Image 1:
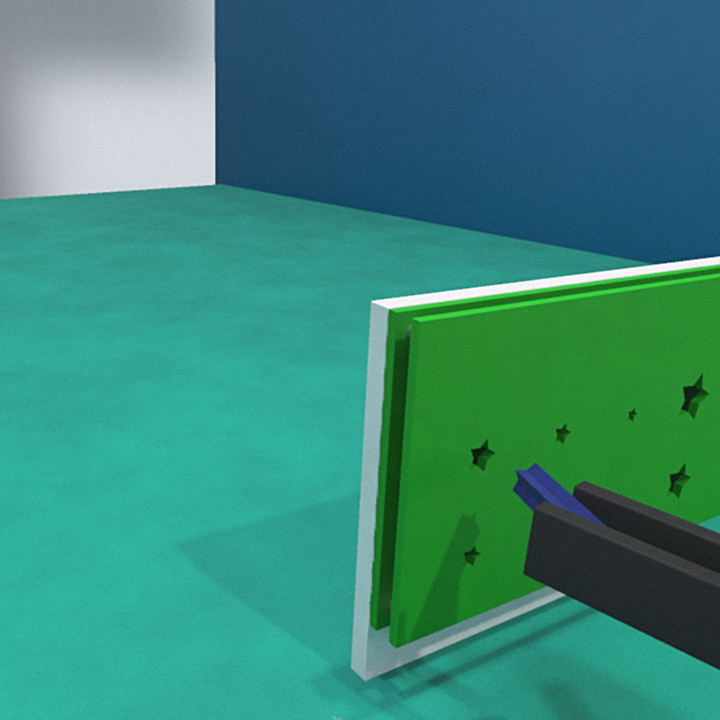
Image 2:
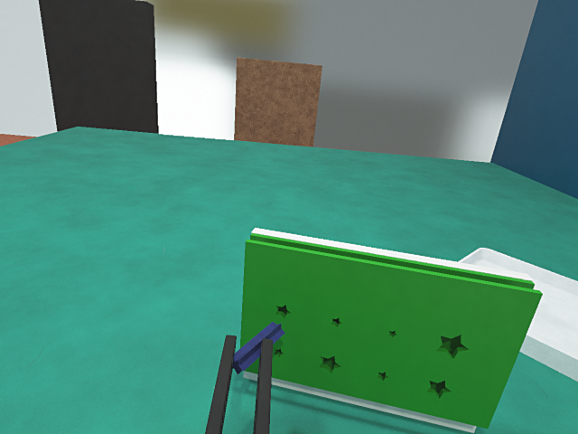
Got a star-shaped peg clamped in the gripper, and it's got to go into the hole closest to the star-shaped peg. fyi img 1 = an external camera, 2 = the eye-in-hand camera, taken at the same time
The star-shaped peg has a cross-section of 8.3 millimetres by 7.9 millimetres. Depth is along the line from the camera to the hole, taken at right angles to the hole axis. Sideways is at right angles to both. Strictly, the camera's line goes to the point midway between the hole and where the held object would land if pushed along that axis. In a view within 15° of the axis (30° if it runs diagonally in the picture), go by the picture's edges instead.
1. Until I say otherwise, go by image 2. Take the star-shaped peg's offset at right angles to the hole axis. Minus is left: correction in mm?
-1.0 mm
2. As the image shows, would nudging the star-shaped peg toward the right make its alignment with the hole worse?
Yes
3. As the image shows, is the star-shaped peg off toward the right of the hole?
Yes
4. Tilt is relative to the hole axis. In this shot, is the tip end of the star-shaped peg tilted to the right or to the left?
It's tilted to the right.
